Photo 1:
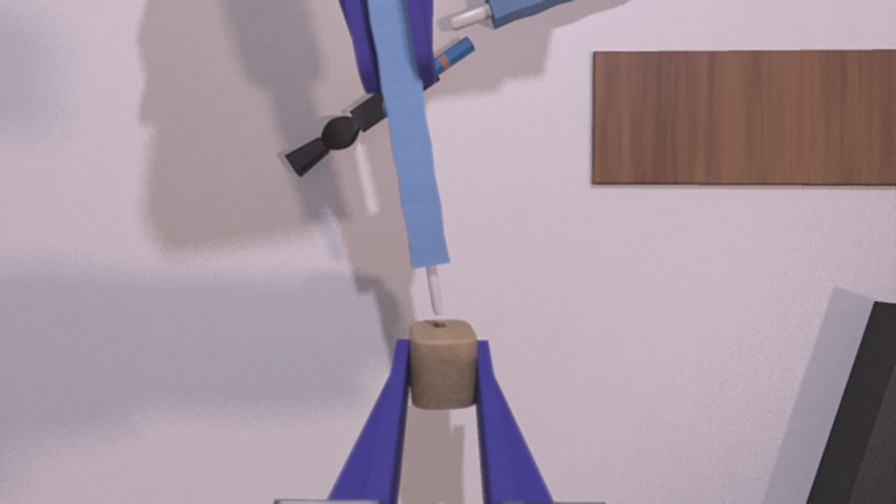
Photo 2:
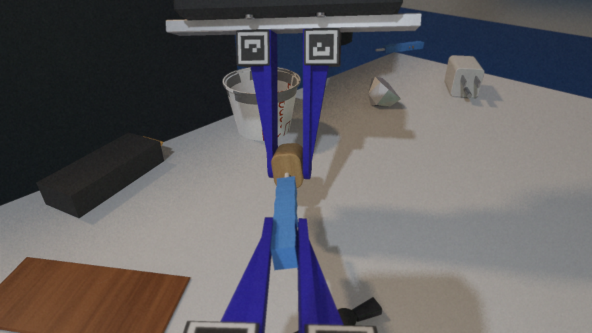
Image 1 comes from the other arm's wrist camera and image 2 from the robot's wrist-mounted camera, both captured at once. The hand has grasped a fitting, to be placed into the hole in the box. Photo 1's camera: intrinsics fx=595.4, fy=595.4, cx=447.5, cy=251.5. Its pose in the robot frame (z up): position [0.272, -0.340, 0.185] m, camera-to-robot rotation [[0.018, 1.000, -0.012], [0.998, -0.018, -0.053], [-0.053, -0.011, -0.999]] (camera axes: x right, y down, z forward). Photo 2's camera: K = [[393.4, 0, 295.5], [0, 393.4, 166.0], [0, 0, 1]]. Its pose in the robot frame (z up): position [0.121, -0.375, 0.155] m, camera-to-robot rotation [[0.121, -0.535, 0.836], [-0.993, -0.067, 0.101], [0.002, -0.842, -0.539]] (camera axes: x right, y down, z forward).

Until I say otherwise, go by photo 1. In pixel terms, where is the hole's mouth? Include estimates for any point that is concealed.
[439, 325]
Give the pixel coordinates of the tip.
[438, 313]
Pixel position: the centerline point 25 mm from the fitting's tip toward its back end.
[421, 210]
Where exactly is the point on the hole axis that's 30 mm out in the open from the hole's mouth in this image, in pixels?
[438, 202]
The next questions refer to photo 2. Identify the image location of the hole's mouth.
[288, 178]
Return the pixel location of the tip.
[287, 175]
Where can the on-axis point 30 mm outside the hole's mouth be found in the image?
[278, 207]
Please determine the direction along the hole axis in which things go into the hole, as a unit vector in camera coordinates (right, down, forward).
[0.14, -0.41, 0.90]
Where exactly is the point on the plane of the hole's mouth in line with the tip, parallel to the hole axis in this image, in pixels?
[288, 172]
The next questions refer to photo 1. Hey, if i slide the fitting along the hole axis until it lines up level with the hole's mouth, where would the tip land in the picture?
[438, 328]
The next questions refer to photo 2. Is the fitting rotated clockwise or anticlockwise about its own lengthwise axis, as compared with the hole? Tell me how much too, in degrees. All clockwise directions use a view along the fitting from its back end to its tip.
Hard to tell from this view: probably between 24° clockwise and 6° anticlockwise. I'd look again from closer, or from another side.
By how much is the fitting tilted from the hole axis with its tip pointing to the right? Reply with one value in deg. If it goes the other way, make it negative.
-7
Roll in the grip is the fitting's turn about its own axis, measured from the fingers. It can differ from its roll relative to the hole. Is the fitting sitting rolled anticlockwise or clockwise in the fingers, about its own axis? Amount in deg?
Hard to tell from this view: somewhere between 3° anticlockwise and 33° anticlockwise. I'd look again from closer, or from another side.
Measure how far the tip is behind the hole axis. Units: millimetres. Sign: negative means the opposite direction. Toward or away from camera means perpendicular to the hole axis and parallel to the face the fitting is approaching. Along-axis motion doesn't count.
-3.1
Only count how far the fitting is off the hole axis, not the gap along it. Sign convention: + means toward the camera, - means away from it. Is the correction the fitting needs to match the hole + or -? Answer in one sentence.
The correction is -.
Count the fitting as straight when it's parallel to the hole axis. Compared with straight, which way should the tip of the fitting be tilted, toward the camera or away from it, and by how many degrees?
Toward the camera, 6°
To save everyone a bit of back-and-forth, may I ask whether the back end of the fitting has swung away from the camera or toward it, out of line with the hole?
Toward
